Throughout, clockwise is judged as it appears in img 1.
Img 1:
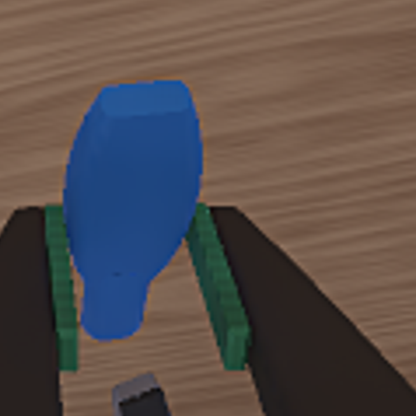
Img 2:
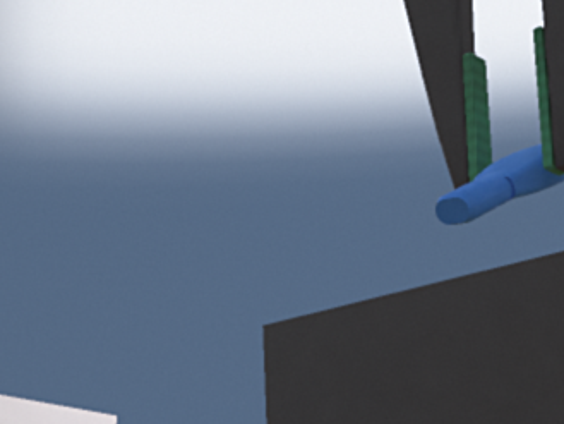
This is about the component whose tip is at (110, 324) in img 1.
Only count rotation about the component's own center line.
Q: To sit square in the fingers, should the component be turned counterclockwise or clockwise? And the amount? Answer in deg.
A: clockwise, 7 degrees
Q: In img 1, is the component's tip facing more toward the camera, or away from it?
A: away
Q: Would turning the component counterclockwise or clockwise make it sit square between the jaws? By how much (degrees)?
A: clockwise, 7 degrees
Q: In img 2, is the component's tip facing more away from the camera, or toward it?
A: toward
